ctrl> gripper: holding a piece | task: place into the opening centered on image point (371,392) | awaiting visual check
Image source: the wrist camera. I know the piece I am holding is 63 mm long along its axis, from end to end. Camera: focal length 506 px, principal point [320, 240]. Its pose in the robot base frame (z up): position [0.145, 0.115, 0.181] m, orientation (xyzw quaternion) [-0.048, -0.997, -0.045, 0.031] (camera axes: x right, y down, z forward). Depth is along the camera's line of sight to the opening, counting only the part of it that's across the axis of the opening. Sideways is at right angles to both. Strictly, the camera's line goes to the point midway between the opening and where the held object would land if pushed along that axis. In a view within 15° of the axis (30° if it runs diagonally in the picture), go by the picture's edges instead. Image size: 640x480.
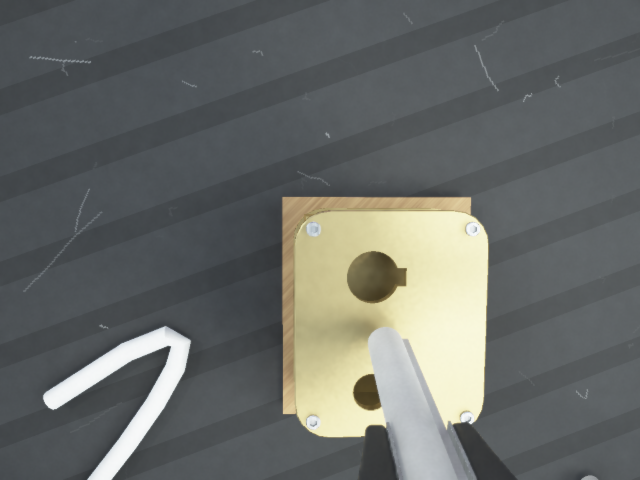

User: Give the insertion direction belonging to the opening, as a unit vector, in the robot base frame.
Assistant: [0.00, 0.00, -1.00]
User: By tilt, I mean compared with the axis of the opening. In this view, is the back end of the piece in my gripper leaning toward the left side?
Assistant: Yes
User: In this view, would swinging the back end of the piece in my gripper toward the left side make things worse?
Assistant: Yes
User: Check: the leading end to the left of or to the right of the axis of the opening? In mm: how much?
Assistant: Right, 10 mm
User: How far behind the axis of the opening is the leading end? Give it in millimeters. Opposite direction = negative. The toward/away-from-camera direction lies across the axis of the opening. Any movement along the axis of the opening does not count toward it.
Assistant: -14
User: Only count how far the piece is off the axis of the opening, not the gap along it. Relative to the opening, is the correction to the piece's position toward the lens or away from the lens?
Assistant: Away from the lens
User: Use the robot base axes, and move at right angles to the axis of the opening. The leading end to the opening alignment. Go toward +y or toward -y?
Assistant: +y
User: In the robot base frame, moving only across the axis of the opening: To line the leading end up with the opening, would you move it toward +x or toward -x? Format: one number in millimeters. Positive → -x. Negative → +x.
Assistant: -4
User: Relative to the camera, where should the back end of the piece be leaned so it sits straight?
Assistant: Toward the camera
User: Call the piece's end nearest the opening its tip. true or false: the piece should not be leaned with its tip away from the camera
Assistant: false
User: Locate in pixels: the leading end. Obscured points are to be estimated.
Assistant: [385, 343]
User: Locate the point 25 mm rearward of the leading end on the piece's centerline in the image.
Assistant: [398, 388]
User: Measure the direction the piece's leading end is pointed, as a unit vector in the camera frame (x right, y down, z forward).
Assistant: [0.00, -0.22, 0.98]
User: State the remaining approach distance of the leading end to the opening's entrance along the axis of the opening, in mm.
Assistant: 8 mm
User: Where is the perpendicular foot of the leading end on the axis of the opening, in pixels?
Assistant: [376, 403]
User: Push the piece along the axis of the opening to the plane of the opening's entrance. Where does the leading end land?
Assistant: [379, 335]
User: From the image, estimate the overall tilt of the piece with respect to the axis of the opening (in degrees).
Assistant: 8°
